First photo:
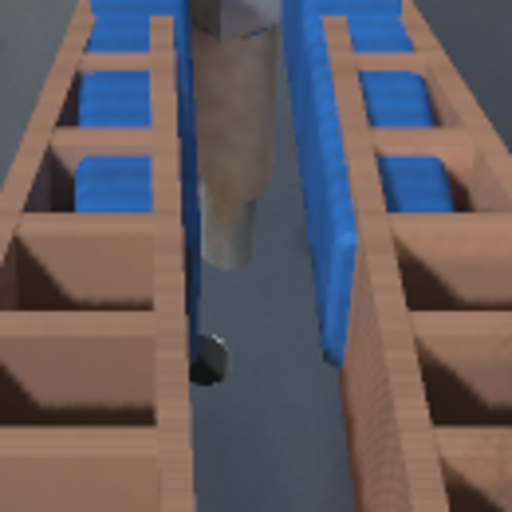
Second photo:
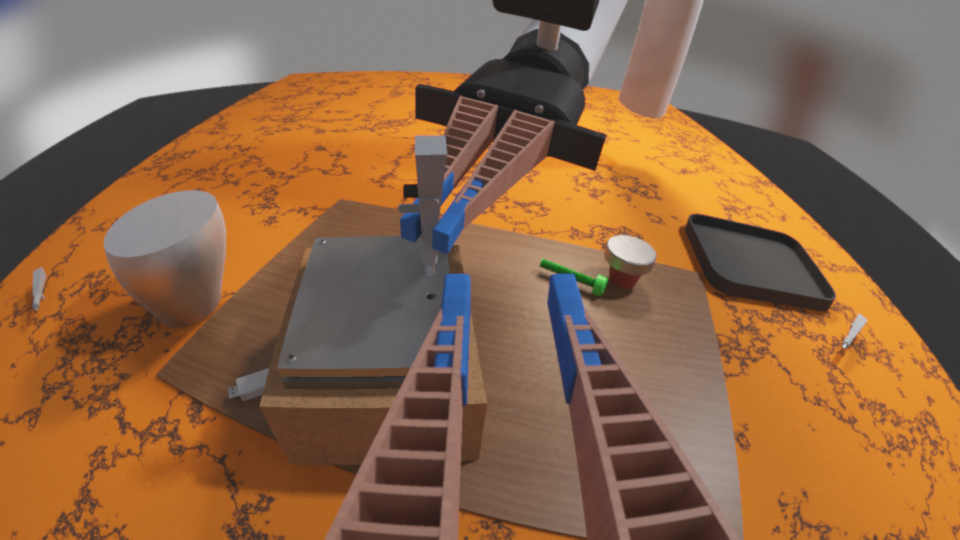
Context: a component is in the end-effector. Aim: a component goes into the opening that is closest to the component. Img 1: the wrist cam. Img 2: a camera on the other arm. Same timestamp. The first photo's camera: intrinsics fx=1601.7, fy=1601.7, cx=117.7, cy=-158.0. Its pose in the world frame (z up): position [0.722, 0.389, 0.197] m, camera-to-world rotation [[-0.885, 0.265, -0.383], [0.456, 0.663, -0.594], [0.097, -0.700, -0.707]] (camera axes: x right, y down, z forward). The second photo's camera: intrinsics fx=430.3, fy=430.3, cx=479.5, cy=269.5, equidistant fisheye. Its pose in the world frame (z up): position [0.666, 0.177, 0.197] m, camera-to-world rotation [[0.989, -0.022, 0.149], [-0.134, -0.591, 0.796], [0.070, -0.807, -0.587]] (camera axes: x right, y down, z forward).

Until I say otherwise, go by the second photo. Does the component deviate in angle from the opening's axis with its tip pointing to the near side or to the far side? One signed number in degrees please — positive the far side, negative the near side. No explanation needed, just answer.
16.1

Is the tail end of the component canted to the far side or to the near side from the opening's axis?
Near side

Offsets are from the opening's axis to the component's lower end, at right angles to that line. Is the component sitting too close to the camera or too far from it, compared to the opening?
Too close
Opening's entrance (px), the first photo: x=203, y=359
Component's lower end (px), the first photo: x=227, y=250
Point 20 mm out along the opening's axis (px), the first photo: x=237, y=242
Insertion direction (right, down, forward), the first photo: [-0.10, 0.70, 0.71]
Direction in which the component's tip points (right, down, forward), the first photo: [0.02, 0.86, 0.51]
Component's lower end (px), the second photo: x=429, y=272
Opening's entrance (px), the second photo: x=430, y=296
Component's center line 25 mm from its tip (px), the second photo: x=429, y=235
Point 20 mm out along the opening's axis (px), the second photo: x=431, y=262
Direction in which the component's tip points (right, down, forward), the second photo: [-0.09, 0.61, 0.79]
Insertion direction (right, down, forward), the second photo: [-0.07, 0.81, 0.59]
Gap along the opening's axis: 16 mm
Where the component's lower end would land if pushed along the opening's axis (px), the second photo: x=429, y=298
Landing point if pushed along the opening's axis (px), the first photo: x=202, y=341

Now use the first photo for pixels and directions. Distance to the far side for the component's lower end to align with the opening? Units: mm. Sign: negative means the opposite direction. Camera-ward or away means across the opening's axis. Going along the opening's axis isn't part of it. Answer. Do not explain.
-2

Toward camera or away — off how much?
2 mm away from the camera.
